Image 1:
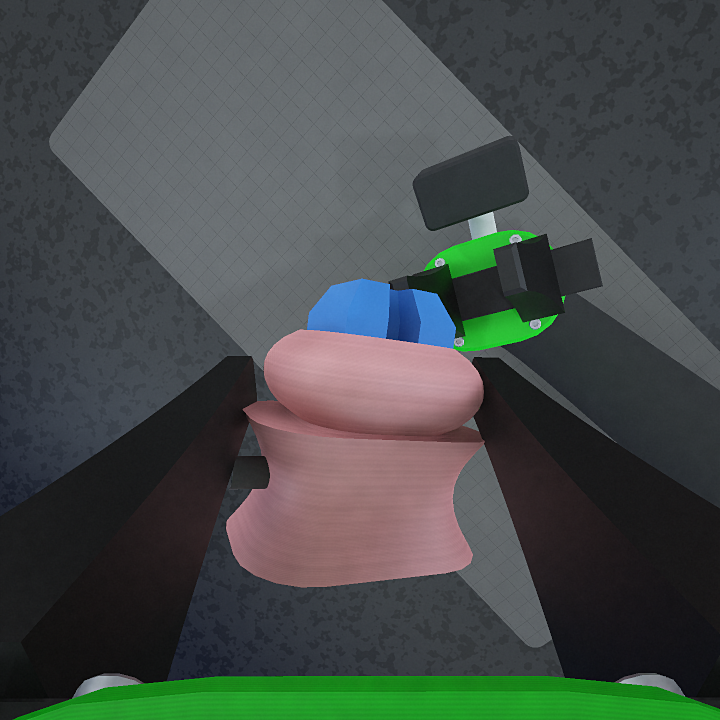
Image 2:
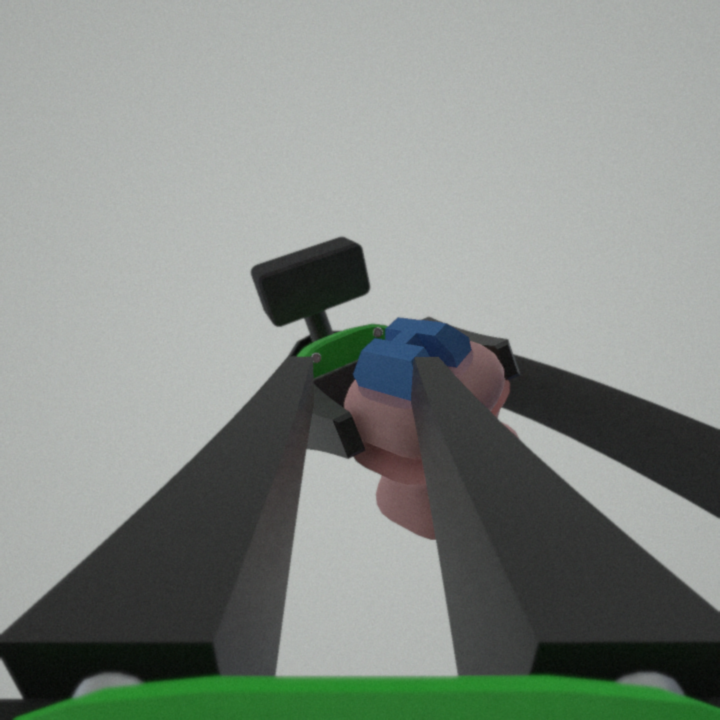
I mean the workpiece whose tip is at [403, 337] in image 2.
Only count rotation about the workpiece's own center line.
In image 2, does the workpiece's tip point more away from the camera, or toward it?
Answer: Toward
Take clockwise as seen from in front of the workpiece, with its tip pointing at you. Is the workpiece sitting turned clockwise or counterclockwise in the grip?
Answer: Counterclockwise
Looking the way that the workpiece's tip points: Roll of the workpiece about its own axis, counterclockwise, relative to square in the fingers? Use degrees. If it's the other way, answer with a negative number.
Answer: -24
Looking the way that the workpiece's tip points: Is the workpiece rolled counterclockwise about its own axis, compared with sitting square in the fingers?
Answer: No
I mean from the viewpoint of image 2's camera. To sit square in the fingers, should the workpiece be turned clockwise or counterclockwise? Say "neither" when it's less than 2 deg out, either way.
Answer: Clockwise
